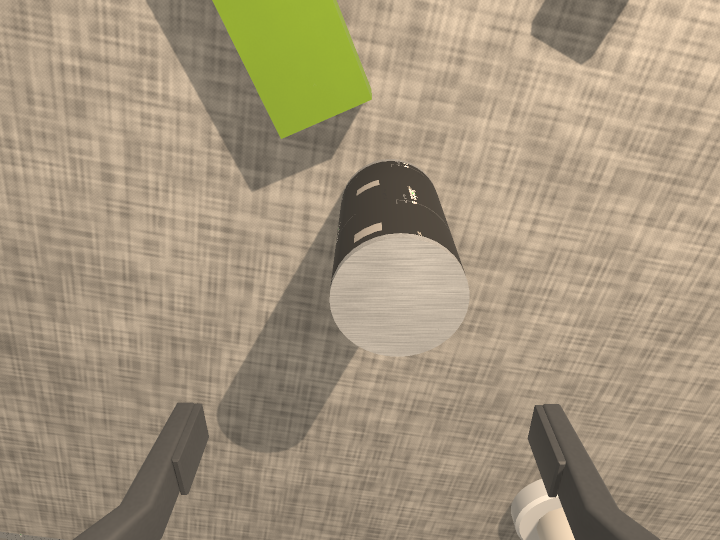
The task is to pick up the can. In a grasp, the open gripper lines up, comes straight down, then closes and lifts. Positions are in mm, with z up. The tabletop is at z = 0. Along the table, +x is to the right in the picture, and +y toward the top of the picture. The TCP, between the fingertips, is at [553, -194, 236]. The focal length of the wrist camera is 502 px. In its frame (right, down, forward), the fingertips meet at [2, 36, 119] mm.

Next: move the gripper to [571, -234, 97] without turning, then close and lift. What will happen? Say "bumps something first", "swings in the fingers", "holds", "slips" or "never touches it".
holds

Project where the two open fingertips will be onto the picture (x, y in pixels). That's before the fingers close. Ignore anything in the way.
[327, 277] and [476, 277]

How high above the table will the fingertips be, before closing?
97 mm
